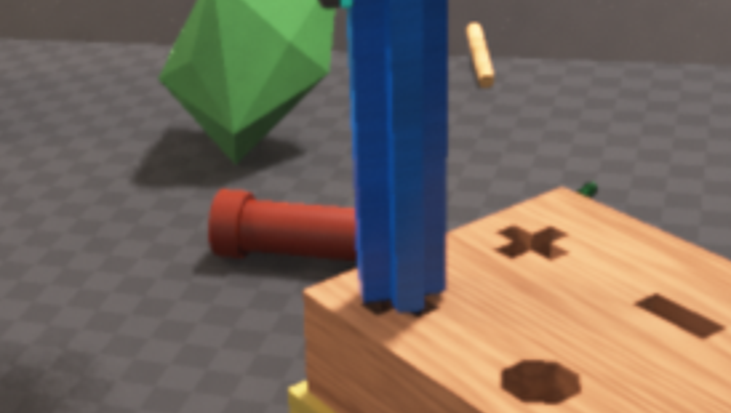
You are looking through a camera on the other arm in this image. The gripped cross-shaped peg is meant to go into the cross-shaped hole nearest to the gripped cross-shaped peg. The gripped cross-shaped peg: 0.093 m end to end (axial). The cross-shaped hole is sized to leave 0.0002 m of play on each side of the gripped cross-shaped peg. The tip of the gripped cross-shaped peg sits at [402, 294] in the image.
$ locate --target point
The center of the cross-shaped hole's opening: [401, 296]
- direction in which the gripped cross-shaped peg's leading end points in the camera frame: [0.13, 0.80, 0.59]
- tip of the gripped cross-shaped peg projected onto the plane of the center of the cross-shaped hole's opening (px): [402, 296]
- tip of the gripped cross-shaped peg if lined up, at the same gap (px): [401, 294]
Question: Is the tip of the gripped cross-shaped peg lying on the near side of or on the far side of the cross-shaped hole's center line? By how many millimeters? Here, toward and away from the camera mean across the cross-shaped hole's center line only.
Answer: far side, 0.1 mm
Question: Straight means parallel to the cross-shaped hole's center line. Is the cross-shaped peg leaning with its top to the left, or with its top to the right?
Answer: Top to the left
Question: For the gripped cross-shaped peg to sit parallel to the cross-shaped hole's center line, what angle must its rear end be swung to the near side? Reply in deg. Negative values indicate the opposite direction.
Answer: 0
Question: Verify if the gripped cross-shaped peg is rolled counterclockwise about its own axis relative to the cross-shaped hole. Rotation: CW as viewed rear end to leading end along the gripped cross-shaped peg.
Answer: no
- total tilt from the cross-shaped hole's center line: 2°
